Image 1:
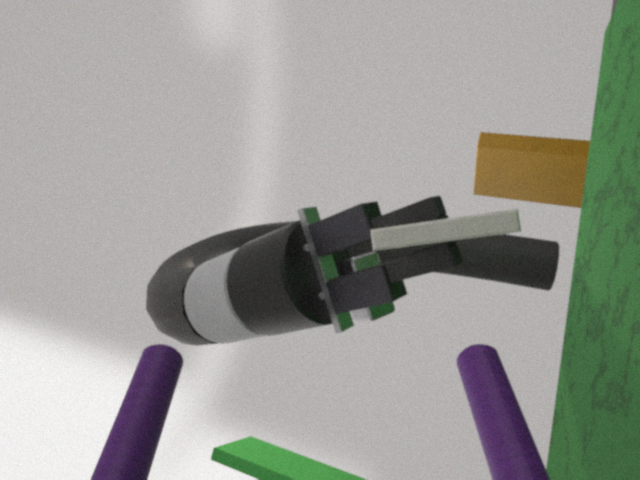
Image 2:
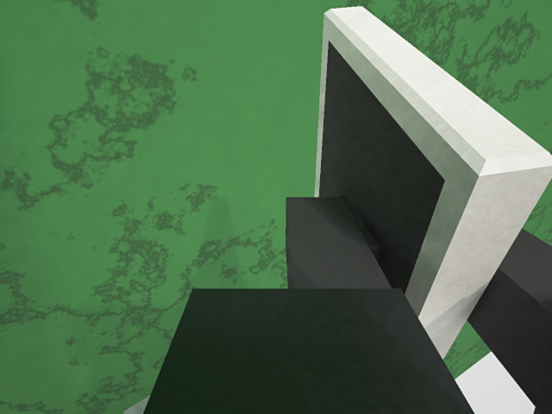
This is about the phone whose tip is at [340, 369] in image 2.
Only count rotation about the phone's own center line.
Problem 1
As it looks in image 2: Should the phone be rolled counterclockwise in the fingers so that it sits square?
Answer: No
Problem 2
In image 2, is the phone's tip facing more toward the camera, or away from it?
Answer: Away
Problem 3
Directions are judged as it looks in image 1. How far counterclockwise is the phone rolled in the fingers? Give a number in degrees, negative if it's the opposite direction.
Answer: -10.1
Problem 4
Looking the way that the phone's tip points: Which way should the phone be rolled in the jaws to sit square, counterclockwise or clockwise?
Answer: Clockwise
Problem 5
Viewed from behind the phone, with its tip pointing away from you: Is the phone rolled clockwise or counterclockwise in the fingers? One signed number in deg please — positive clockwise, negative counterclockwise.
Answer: -10.1
